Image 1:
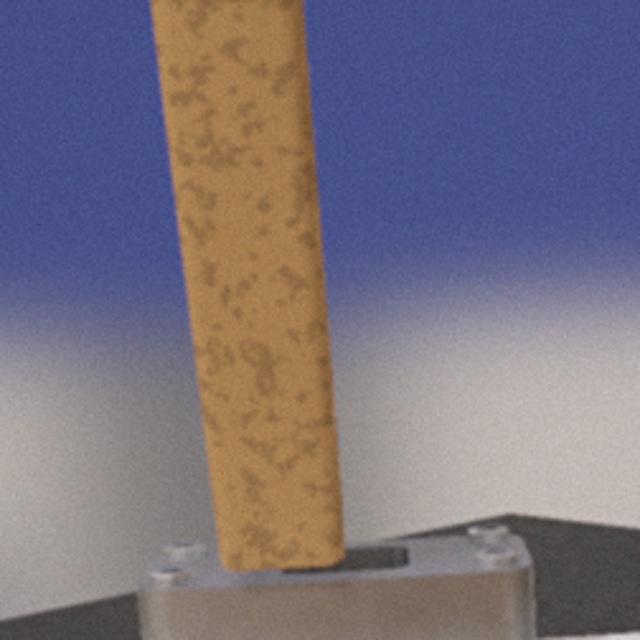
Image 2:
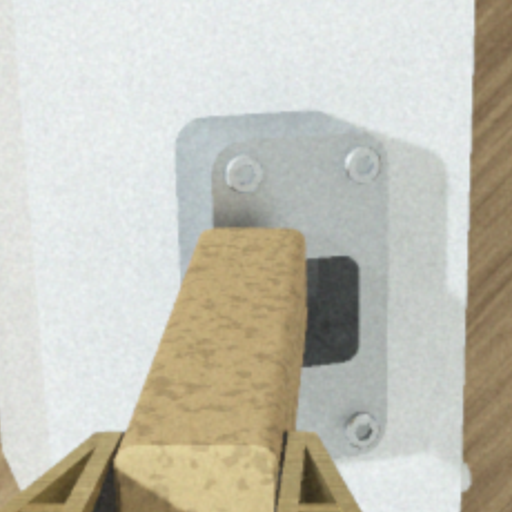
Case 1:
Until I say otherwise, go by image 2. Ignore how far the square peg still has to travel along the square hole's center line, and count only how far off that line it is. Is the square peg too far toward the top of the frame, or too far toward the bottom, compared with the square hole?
Too far toward the top

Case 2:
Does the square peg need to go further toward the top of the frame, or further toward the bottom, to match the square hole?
Further toward the bottom

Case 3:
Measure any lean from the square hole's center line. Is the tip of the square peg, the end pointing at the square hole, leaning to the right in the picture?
Yes

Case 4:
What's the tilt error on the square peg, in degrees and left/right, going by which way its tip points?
21° right

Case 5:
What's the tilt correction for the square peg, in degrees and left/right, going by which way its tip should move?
21° left

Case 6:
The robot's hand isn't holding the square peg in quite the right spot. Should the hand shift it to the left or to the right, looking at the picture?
It should shift it to the right.
